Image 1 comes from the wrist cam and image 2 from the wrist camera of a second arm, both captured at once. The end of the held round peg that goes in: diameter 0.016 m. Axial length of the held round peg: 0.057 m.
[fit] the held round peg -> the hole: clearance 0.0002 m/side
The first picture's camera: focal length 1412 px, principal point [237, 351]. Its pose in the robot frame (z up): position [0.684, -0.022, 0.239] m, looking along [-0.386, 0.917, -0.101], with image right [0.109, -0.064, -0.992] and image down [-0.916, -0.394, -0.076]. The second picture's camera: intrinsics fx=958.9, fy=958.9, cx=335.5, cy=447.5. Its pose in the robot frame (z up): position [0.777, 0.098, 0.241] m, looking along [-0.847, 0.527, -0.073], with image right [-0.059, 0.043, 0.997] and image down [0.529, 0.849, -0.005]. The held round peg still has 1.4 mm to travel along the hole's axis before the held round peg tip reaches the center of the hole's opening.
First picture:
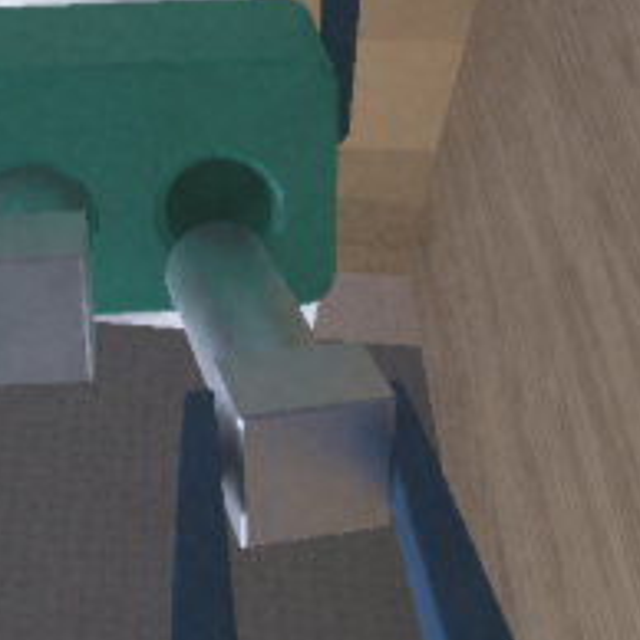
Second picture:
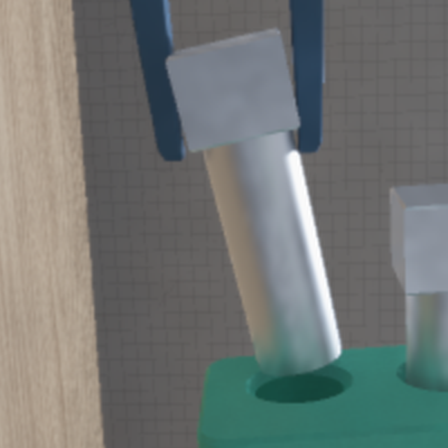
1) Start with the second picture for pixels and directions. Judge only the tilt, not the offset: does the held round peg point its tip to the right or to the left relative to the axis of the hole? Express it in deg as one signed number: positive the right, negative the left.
9
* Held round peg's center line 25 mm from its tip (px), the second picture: [269, 230]
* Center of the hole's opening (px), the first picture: [219, 213]
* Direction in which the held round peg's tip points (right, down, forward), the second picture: [0.20, 0.88, 0.44]
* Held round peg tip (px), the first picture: [217, 269]
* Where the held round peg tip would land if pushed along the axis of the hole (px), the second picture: [300, 365]
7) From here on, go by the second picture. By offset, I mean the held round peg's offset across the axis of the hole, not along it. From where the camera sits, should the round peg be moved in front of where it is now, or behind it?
in front
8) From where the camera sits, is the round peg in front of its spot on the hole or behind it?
behind
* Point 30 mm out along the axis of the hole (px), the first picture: [230, 305]
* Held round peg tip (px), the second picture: [300, 358]
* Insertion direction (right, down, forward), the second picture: [0.05, 0.90, 0.43]
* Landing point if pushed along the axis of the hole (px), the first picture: [216, 265]
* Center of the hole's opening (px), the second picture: [299, 382]
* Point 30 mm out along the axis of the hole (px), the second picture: [287, 218]
